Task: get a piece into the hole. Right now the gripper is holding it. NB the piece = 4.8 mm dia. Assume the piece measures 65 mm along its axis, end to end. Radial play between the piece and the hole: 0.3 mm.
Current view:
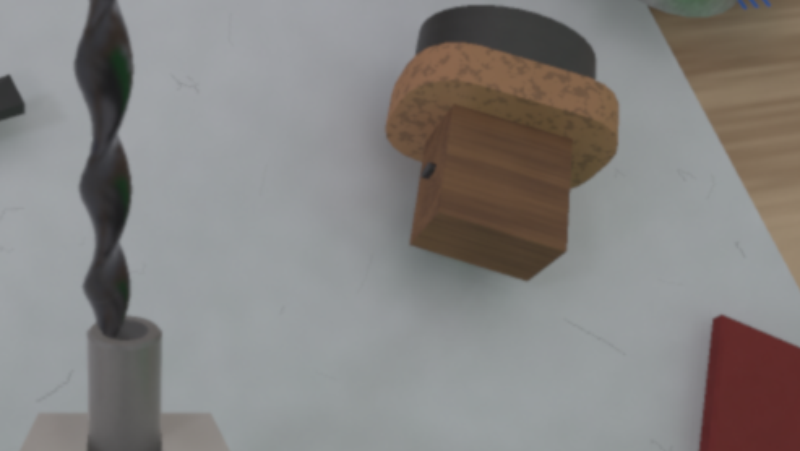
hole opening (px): (124, 329)
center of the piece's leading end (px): (106, 321)
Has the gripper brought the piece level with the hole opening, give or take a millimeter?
no
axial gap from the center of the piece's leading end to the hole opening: 0.004 m
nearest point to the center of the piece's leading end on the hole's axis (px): (124, 298)
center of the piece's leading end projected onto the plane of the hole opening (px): (107, 355)
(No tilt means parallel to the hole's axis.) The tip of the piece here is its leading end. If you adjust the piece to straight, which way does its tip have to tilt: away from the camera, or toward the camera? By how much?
Toward the camera, 21 degrees
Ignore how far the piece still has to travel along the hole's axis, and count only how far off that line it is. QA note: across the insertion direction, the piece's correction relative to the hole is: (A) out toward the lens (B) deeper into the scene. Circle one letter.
B
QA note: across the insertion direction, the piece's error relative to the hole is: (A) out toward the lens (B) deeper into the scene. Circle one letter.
A
